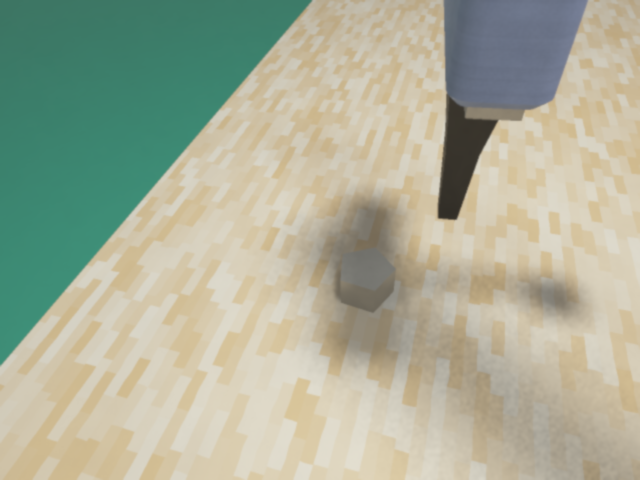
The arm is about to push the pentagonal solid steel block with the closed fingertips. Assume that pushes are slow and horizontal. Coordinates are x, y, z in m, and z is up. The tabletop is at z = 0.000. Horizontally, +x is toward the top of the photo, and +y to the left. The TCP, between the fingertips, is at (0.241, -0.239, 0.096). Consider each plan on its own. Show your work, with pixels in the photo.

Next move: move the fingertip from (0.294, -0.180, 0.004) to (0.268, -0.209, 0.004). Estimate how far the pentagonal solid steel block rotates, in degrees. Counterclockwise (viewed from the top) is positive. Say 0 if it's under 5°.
Center of mass: (365, 279)
Path: (350, 253) to (385, 274)
Looking along the push, its line passes 0.022 m left of the center of mass.
Pushing on the left turns it clockwise.
Answer: -41

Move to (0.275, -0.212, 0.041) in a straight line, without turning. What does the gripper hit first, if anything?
Path of the gripper's tip: (446, 214) to (392, 238)
Height above the table: 0.096 m to 0.041 m
Nothing is in the way.
Answer: Nothing

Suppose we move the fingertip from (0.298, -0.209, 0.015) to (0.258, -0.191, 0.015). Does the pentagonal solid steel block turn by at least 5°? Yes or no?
Center of mass: (365, 279)
Path: (383, 240) to (366, 277)
The line of the push goes through the center of mass.
That leaves almost no lever to turn it.
Answer: No
